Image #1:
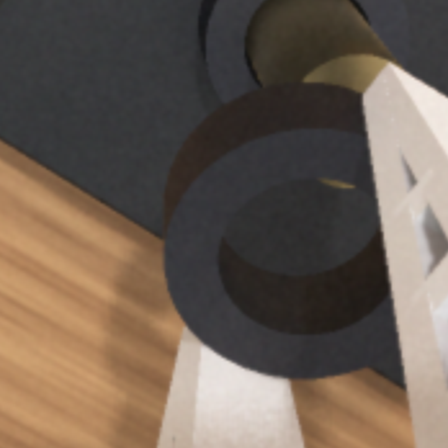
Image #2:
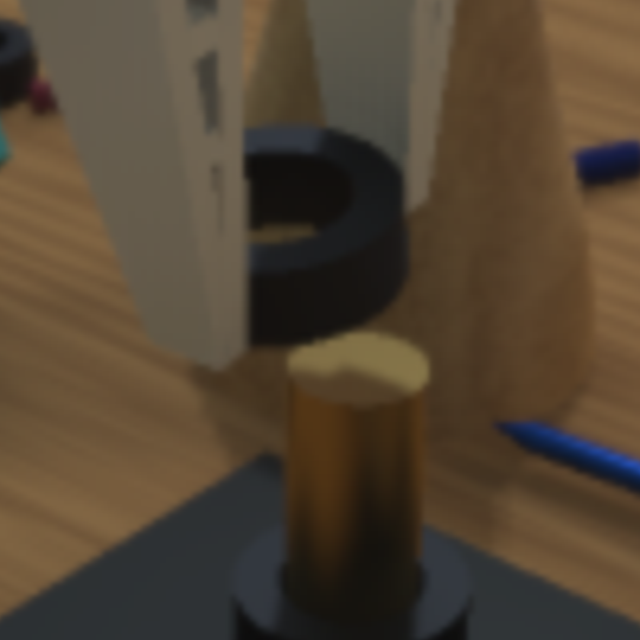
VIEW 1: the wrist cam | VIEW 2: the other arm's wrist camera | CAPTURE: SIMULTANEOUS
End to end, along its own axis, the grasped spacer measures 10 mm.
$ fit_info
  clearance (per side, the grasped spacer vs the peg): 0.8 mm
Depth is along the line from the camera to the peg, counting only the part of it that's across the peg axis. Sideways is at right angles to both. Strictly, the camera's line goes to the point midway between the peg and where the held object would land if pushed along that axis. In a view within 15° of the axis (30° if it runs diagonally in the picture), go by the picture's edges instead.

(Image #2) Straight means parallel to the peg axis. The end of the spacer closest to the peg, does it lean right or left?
It leans right.

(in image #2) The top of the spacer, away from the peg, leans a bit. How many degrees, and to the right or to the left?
4.9° to the left

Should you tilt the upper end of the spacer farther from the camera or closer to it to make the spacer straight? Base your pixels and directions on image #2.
farther

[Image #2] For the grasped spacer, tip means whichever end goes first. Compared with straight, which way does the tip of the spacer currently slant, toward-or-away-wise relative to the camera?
Away from the camera

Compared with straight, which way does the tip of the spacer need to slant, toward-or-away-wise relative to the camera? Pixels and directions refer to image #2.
Toward the camera

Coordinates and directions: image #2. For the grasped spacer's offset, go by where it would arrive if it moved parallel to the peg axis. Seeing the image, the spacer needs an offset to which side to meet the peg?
The right

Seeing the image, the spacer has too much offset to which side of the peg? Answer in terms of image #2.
The left

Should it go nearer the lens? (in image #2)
No
